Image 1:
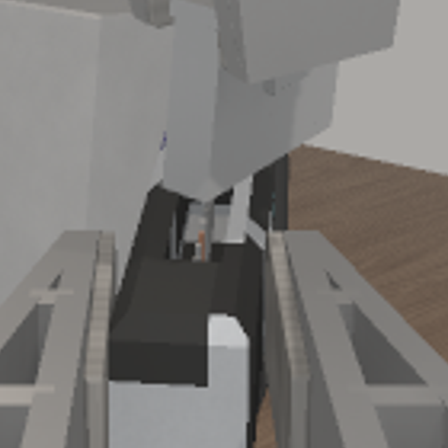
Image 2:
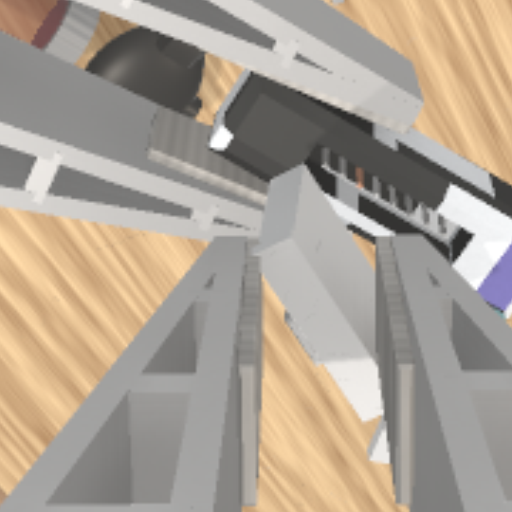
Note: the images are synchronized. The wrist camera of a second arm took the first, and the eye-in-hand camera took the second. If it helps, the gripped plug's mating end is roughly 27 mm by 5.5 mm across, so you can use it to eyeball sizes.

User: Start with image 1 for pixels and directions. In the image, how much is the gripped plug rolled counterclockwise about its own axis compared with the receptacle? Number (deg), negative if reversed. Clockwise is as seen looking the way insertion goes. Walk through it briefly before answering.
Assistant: Across its leading end, its midline runs from (230, 149) to (272, 164)
Matched to the receptacle, that would run from (226, 154) to (276, 159)
So it's rolled about 28° clockwise
Final answer: -28
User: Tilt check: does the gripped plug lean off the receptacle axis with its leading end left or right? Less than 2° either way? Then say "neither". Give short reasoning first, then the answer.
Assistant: Leading end at (251, 157)
10 mm back along its center line: (259, 72)
If it were straight, that would be at (252, 72)
The difference has a component of 7.5 px right
At about 9.25 px/mm, that's 7.5 / 9.25 = 0.8 mm
Its rear end leans asin(0.8 / 10) = 5° that way, so its leading end points left
Final answer: left
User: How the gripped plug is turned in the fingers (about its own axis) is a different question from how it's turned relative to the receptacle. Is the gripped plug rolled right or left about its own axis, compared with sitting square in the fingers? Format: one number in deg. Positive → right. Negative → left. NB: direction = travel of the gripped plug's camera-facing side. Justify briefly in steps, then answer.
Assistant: Across its leading end, its midline runs from (230, 149) to (272, 164)
Square in the fingers, that would run from (239, 147) to (263, 167)
So it's rolled about 30° right
Final answer: 30
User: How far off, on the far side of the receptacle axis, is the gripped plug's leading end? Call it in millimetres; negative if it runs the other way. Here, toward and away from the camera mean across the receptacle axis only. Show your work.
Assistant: Image 1: leading end at (251, 157), receptacle at (204, 203)
Image 2: leading end at (335, 243), receptacle at (385, 205)
Let g be the gap along the axis, d the offset away from image 1's camera, and s the offset to the right in image 1
s ≈ 5.3 mm
In image 1 it looks 5.1 mm out along the axis: 0.9 g + 0.44 d - 0.01 s = 5.1
In image 2 it looks -7.5 mm across the axis (right is positive): 0.84 d - 0.54 s = -7.5
Solving: g = 8.4 mm, d = -5.5 mm
Final answer: -5.5
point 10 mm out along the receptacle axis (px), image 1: (204, 123)
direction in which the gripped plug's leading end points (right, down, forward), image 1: [-0.07, 0.95, 0.30]
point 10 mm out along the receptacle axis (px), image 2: (387, 236)
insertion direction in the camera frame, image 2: [0.04, -0.29, 0.96]
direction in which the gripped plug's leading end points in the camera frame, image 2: [0.08, -0.35, 0.93]
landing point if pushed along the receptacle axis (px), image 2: (335, 217)
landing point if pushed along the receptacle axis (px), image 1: (250, 225)
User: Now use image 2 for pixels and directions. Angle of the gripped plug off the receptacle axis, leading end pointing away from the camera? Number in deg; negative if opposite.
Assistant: -4
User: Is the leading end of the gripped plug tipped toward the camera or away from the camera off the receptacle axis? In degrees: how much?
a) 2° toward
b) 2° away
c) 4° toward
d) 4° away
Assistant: c
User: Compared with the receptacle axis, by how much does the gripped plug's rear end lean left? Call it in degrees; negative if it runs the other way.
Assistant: 2
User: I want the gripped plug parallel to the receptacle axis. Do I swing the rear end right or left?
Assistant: right
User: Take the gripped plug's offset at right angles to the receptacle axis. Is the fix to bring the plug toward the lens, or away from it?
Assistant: Toward the lens, 1.8 mm.
